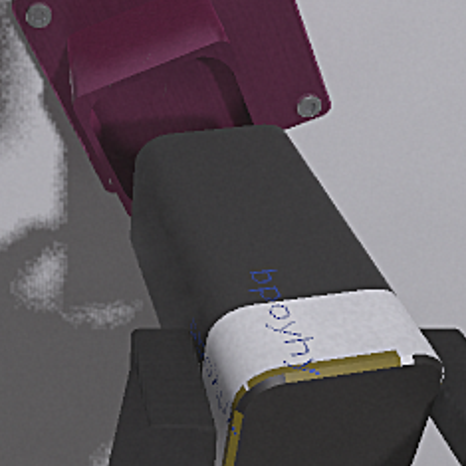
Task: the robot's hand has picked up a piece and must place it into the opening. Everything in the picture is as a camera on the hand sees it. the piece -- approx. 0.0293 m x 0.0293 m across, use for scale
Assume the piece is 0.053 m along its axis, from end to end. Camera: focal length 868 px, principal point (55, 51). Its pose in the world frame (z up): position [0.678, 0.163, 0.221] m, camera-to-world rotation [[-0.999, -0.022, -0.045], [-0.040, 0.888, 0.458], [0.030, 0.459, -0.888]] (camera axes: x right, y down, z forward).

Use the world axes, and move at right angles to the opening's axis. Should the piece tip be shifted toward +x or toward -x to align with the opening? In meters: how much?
0.0023 m +x
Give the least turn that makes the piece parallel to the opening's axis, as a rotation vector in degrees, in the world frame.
[3, 8, 0]
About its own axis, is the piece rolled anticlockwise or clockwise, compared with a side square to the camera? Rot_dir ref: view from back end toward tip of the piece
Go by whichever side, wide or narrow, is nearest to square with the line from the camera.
Clockwise
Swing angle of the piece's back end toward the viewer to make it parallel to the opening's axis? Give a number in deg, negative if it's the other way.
6
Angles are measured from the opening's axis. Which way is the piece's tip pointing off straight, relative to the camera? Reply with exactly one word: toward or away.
toward
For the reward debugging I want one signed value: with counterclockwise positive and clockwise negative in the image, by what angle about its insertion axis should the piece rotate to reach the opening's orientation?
24°
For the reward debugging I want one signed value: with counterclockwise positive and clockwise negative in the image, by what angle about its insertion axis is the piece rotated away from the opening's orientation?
-24°
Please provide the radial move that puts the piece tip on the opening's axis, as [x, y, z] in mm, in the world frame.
[2.3, 1.4, 0.0]
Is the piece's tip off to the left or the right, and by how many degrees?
The left, 7°
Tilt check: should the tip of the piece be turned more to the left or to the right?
right
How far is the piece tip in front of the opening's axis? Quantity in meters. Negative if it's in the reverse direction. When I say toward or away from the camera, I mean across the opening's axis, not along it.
0.0006
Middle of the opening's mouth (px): (176, 134)
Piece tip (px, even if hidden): (207, 189)
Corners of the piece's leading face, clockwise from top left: (139, 137), (287, 122), (267, 236), (131, 252)
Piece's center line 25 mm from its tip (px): (256, 288)
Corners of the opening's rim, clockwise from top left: (79, 103), (222, 46), (270, 164), (135, 214)
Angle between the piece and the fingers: 19°
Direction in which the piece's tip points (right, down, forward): [-0.17, -0.51, 0.84]
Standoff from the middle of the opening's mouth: 0.0213 m
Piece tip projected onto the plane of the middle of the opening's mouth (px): (188, 128)
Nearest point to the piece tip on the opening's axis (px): (194, 195)
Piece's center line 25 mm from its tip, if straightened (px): (235, 282)
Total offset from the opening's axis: 0.0027 m
